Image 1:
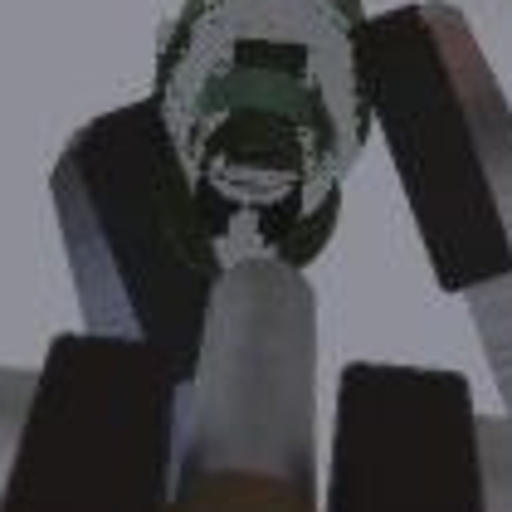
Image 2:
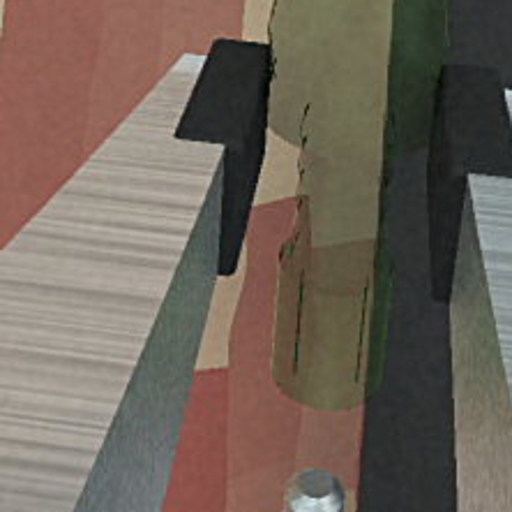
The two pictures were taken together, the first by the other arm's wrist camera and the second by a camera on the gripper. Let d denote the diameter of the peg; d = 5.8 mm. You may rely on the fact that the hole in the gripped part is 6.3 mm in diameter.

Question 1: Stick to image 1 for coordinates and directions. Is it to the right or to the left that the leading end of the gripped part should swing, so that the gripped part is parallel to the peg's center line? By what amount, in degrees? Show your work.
Leading end at (248, 198)
50 mm back along its center line: (270, 47)
If it were straight, that would be at (269, 48)
The difference has a component of 1.5 px to the right
At about 12.41 px/mm, that's 1.5 / 12.41 = 0.1 mm
Its rear end leans asin(0.1 / 50) = 0° that way
=> 0 deg

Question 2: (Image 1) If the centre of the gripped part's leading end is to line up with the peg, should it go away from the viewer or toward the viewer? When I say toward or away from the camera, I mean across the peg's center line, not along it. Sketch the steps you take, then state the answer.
Image 1: leading end at (248, 198), peg at (263, 303)
Image 2: leading end at (326, 370), peg at (315, 483)
Let g be the gap along the axis, d the offset away from image 1's camera, and s the offset to the right in image 1
s ≈ -1.5 mm
In image 1 it looks 6.0 mm out along the axis: 0.29 g - 0.96 d - 0.02 s = 6.0
In image 2 it looks 9.5 mm out along the axis: 0.69 g - 0.65 d - 0.32 s = 9.5
Solving: g = 10.1 mm, d = -3.2 mm
=> away

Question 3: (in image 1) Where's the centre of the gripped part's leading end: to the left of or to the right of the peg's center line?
left

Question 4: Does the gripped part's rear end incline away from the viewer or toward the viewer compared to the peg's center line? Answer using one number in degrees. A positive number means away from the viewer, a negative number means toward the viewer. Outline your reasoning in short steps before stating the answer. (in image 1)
Leading end at (248, 198)
50 mm back along its center line: (270, 47)
If it were straight, that would be at (269, 48)
The difference has a component of 0.6 px toward the viewer
At about 12.19 px/mm, that's 0.6 / 12.19 = 0.0 mm
Its rear end leans asin(0.0 / 50) = 0° that way
=> 0
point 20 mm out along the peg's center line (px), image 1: (272, 211)
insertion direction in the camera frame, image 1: [-0.10, 0.19, -0.98]
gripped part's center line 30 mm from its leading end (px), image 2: (352, 90)
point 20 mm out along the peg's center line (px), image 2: (332, 308)
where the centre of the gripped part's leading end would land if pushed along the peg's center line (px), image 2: (317, 454)
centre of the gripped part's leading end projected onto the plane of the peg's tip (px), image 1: (241, 244)

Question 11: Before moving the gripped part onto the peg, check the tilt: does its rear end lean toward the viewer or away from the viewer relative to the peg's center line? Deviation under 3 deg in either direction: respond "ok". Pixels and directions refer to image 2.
ok

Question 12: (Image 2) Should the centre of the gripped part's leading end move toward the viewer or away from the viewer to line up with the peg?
toward

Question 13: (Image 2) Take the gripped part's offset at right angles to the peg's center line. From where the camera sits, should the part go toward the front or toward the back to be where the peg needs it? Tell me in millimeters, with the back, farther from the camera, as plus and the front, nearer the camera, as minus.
-3.5 mm
